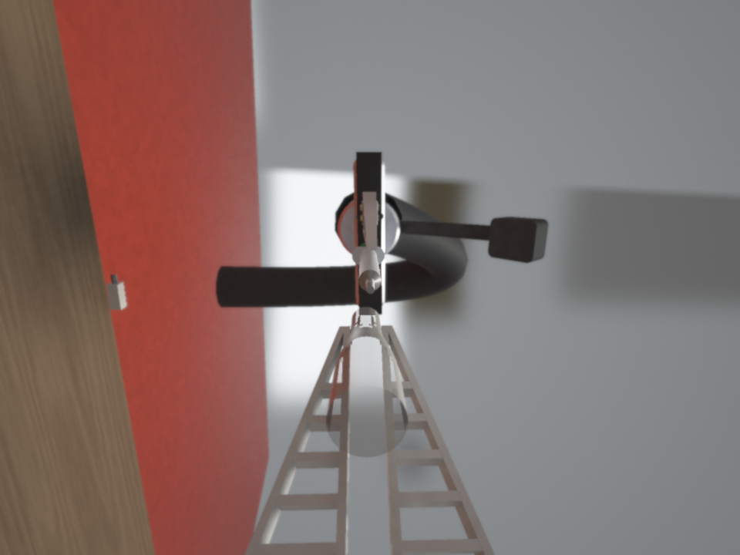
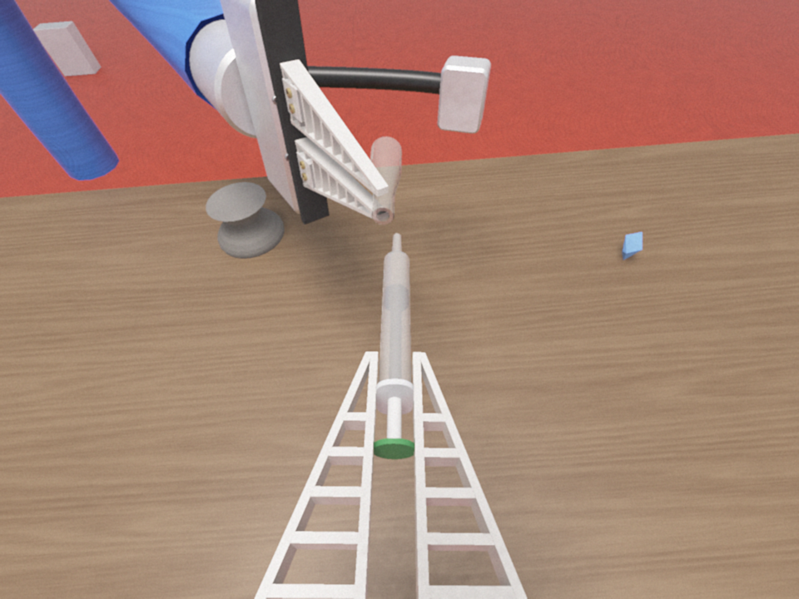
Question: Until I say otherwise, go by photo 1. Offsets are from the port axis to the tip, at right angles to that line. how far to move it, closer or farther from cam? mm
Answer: farther, 7 mm

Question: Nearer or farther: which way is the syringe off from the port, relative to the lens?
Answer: Nearer

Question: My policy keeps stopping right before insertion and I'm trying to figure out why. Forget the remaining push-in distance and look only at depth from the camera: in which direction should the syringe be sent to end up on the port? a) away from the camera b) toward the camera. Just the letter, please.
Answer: a

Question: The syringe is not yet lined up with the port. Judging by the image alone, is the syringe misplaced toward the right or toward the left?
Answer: Toward the right
